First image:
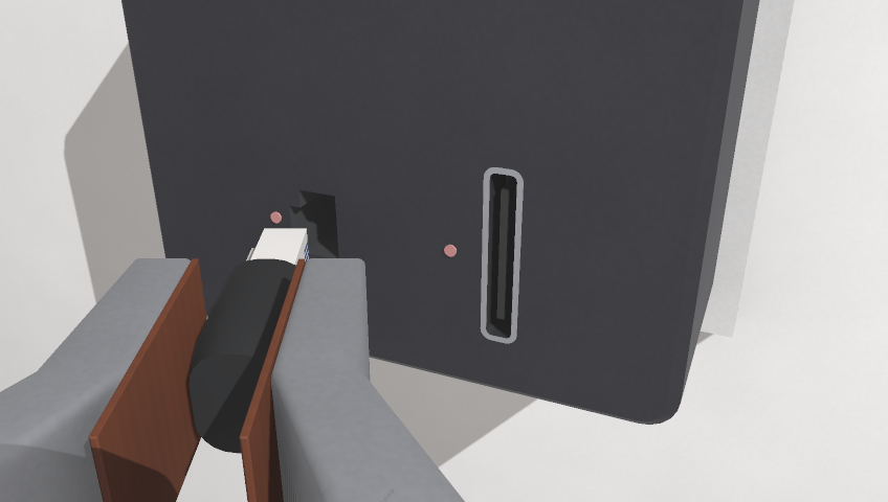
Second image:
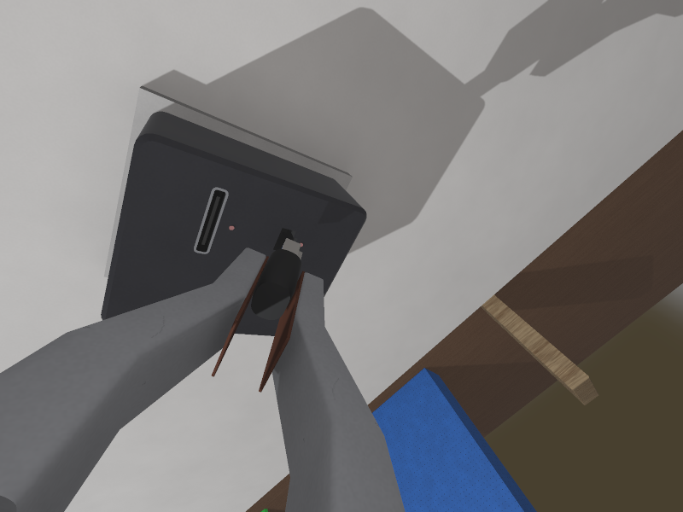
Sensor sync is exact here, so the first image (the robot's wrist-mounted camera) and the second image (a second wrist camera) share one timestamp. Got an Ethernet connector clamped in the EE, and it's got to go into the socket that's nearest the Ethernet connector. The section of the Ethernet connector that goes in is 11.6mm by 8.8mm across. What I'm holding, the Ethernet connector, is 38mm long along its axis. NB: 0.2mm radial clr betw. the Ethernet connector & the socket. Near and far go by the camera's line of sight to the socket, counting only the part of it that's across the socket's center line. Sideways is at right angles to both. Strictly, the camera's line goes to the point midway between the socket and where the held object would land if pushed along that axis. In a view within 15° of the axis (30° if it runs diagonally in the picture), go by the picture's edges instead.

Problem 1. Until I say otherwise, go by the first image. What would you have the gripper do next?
Tilt the Ethernet connector's tail end 14 degrees up in the image and 18 degrees away from the camera, pivoting on its tip. Move the Ethernet connector 1 mm up in the image. Then slide it straight in.
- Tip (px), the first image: (288, 261)
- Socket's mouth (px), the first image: (319, 225)
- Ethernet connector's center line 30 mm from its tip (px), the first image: (250, 368)
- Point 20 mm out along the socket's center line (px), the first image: (252, 278)
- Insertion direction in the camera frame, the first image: [0.39, -0.42, 0.82]
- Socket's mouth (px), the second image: (284, 240)
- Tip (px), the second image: (288, 251)
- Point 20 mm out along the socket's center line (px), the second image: (295, 264)
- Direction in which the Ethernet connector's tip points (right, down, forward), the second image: [0.00, -0.44, 0.90]
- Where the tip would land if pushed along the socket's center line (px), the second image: (282, 238)
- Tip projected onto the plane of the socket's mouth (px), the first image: (325, 231)
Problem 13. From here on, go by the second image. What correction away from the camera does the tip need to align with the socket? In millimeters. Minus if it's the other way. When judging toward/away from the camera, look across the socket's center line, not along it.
1
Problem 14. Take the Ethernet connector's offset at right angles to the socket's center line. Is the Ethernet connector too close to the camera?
Yes.
